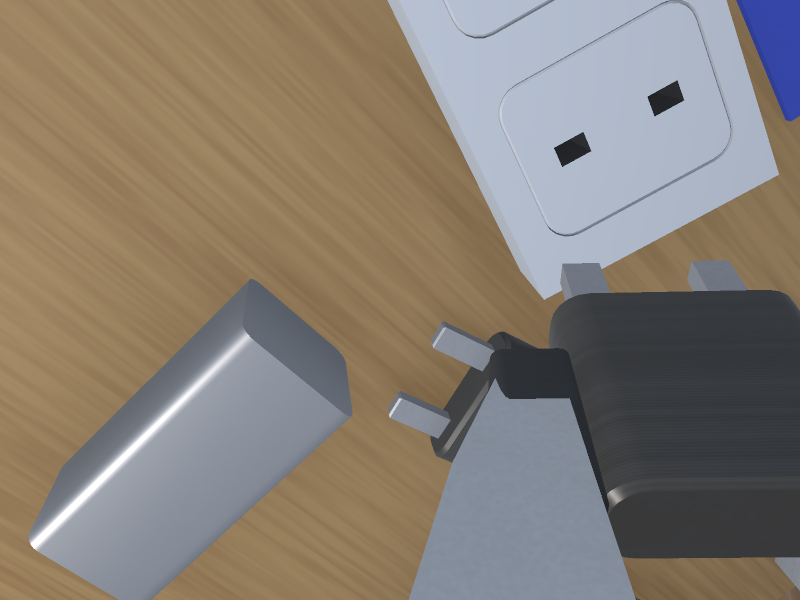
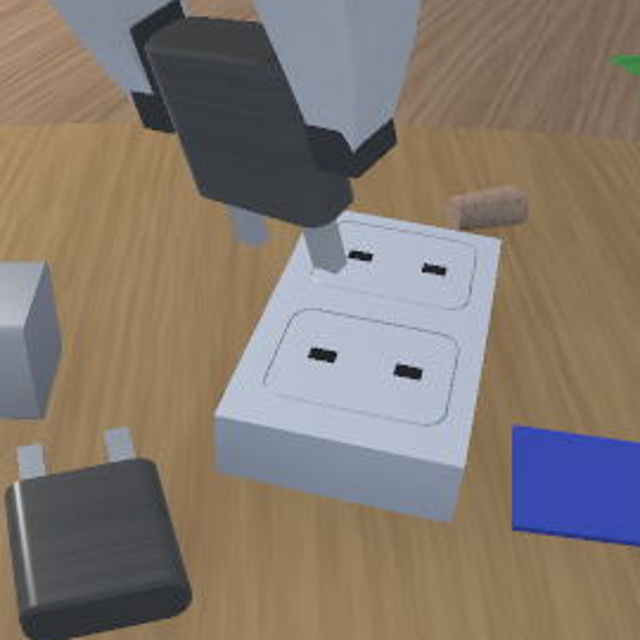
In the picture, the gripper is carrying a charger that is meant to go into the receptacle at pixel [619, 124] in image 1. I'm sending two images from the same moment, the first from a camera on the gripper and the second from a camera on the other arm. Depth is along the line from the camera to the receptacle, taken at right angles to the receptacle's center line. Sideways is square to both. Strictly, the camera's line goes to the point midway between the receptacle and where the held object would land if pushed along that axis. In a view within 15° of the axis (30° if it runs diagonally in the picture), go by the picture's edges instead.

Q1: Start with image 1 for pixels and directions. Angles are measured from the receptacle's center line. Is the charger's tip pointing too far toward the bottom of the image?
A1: No

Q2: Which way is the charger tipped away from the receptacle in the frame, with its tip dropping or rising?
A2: rising

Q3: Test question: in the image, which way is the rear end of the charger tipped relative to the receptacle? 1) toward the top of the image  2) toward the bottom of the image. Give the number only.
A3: 2

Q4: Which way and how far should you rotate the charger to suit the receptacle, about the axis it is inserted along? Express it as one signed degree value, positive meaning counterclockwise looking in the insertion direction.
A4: +25°

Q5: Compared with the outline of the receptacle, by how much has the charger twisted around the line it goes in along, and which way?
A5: Clockwise, 25°.

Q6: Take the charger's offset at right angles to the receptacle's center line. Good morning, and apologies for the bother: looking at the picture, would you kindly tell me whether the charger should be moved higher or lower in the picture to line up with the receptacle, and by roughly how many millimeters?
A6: Higher, by 21.0 mm
